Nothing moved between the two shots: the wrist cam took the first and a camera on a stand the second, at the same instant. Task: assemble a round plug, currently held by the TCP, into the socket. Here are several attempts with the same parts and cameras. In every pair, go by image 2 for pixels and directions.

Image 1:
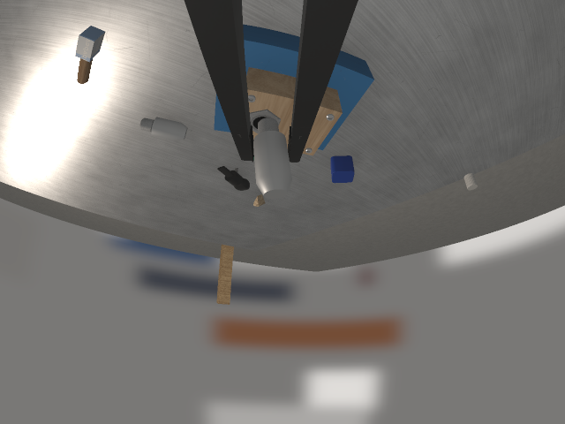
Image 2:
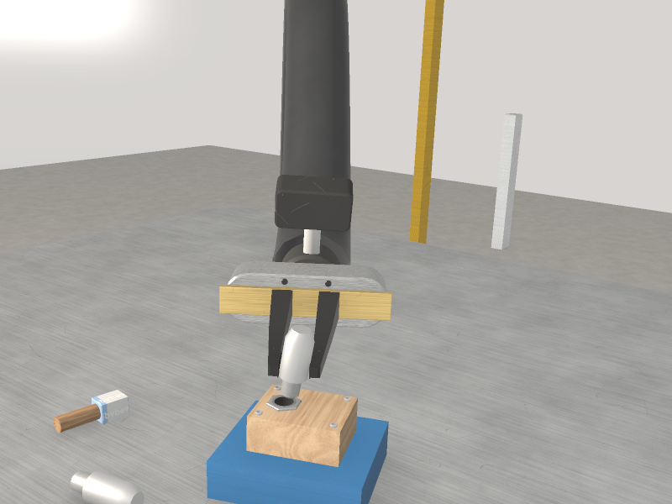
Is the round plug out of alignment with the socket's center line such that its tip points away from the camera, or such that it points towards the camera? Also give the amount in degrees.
away, 4 deg
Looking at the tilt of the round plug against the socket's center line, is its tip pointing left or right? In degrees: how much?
left, 8 deg
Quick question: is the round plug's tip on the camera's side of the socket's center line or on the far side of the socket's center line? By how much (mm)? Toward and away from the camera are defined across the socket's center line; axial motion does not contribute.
far side, 3.6 mm
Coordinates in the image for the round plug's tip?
(289,395)
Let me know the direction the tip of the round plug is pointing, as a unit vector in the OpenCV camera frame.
[-0.18, 0.93, 0.33]

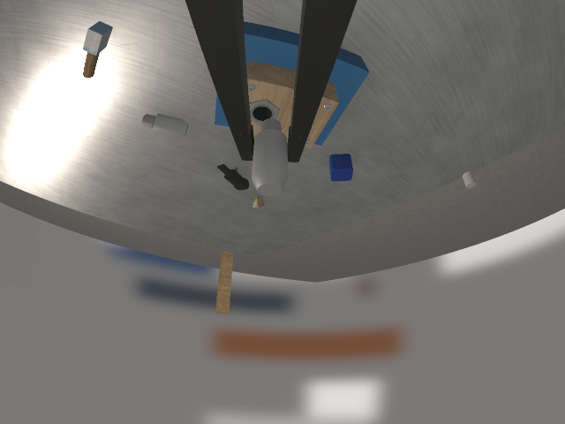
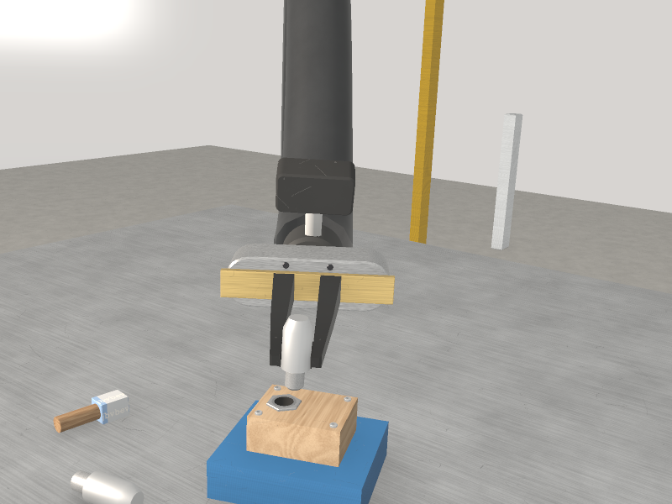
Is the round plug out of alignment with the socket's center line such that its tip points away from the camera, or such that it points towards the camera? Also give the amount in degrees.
0 deg
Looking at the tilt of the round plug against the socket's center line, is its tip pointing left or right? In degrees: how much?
left, 2 deg
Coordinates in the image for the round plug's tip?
(294,387)
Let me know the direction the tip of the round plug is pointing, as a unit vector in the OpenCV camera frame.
[-0.07, 0.96, 0.27]

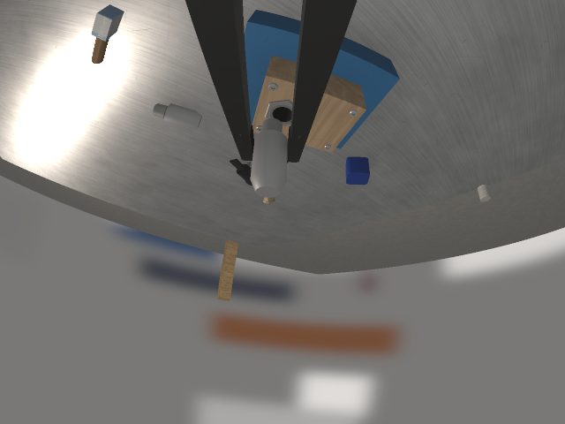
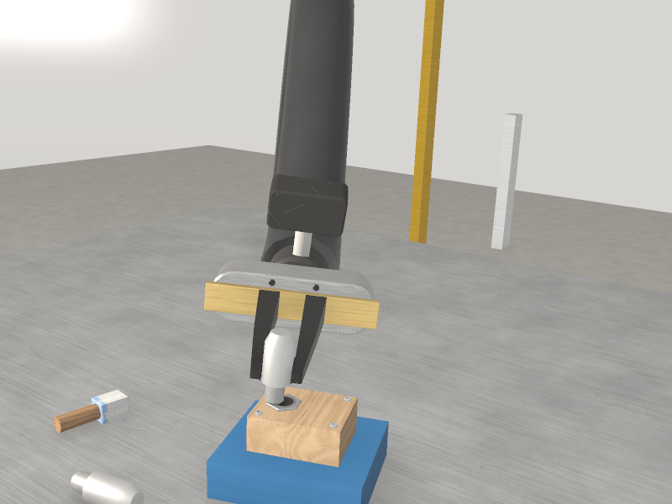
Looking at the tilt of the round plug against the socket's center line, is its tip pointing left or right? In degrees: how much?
left, 4 deg
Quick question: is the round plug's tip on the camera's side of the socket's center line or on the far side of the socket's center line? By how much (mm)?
camera's side, 5.1 mm
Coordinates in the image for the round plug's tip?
(273,401)
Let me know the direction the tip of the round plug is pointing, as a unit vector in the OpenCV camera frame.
[-0.11, 0.96, 0.27]

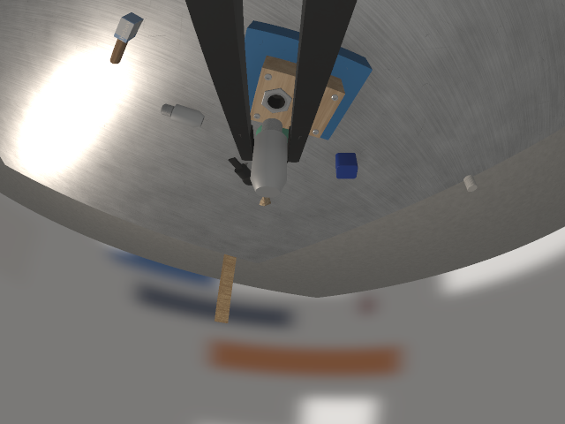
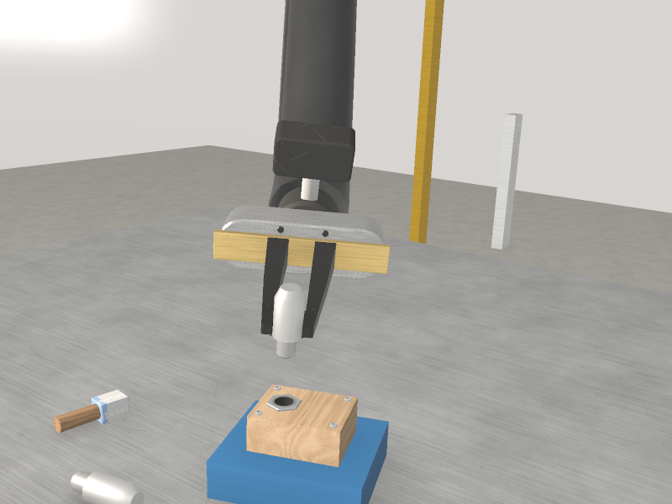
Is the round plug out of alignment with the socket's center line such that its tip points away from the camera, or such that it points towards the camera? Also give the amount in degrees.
away, 7 deg
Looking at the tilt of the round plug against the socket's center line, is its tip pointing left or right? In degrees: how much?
left, 2 deg
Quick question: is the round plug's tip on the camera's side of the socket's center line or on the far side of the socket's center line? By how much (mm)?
far side, 3.7 mm
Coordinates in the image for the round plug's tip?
(285,355)
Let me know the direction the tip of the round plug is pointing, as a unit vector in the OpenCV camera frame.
[-0.08, 0.92, 0.38]

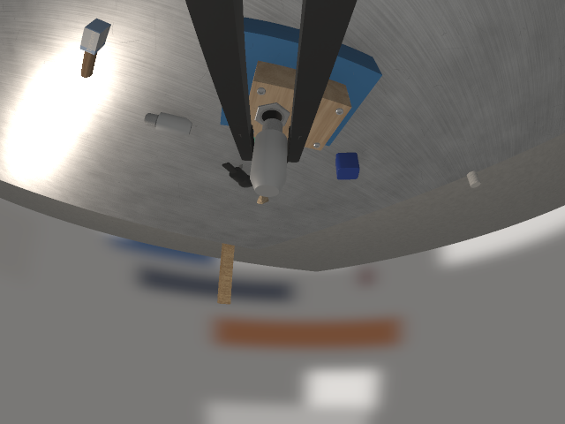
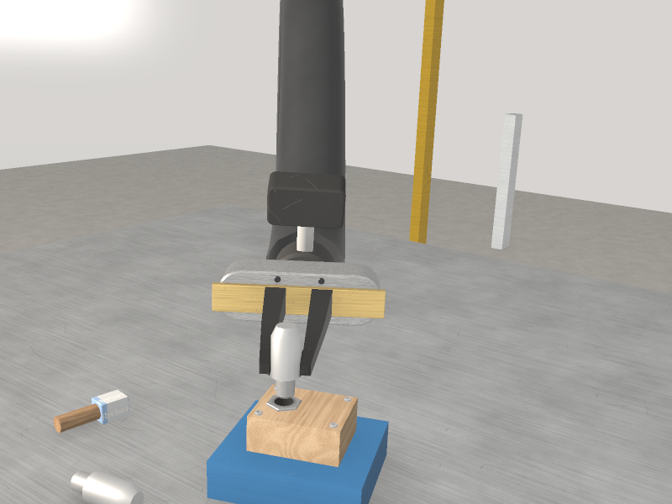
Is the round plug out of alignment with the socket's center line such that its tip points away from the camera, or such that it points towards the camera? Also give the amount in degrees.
towards, 2 deg
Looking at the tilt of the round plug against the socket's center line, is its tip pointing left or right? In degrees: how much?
right, 1 deg
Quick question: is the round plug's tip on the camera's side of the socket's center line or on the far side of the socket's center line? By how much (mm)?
camera's side, 1.3 mm
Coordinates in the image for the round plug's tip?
(285,396)
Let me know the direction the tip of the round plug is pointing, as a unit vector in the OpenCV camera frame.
[-0.03, 0.97, 0.24]
